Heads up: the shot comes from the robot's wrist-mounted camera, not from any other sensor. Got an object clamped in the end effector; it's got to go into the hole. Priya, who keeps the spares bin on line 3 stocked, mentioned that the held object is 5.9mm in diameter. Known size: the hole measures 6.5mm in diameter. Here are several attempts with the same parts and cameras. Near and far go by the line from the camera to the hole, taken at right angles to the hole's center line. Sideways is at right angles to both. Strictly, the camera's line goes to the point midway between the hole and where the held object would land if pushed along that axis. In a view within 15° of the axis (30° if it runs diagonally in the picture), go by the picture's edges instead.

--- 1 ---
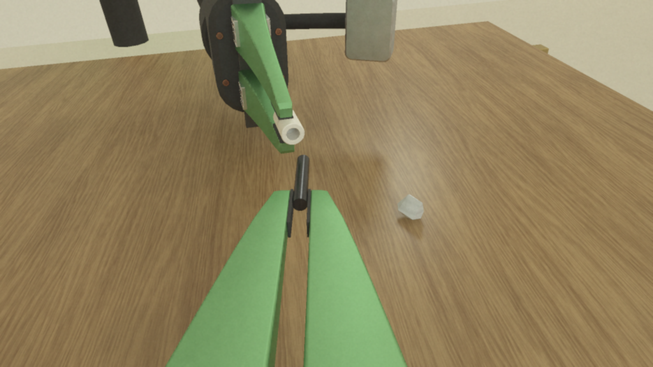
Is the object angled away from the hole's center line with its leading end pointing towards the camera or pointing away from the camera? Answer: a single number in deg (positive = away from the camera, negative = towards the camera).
6
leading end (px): (303, 160)
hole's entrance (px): (293, 134)
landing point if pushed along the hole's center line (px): (295, 145)

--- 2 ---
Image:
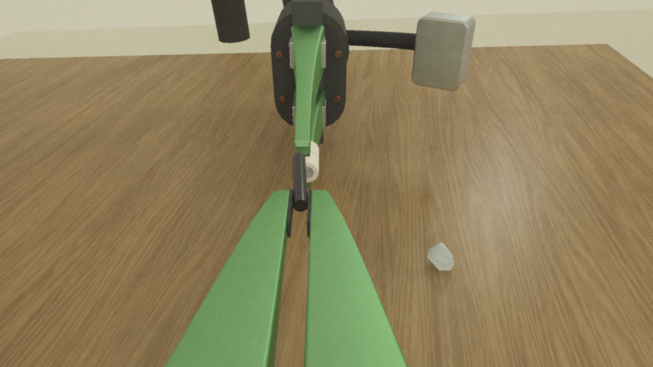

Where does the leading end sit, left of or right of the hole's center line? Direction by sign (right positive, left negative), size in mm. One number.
-4.1

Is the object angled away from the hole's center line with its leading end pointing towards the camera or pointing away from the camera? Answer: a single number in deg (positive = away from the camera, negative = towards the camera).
-1
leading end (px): (298, 158)
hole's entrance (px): (306, 172)
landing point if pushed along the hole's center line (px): (299, 155)

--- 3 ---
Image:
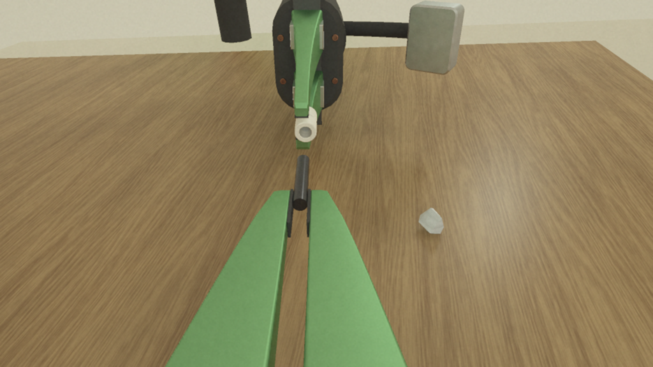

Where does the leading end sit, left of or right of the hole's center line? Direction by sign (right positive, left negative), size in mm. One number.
0.0

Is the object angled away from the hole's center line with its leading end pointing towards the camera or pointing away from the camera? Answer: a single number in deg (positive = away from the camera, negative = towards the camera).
0
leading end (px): (303, 160)
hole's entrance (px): (305, 132)
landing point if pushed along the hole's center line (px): (305, 132)

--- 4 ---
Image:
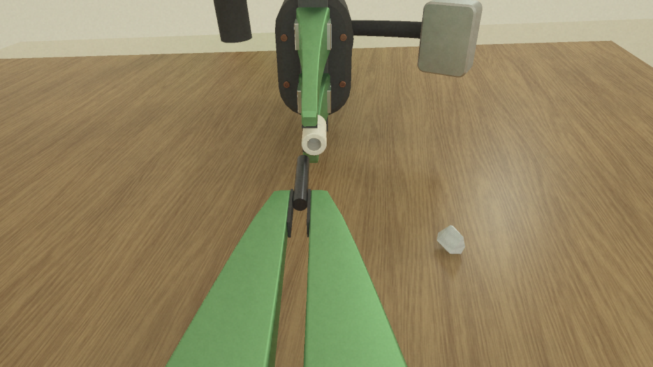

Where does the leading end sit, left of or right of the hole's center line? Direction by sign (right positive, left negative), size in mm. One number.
-4.5

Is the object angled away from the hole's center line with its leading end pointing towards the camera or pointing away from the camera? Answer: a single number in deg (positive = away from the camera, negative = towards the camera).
0
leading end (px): (303, 160)
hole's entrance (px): (314, 144)
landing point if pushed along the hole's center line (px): (303, 156)
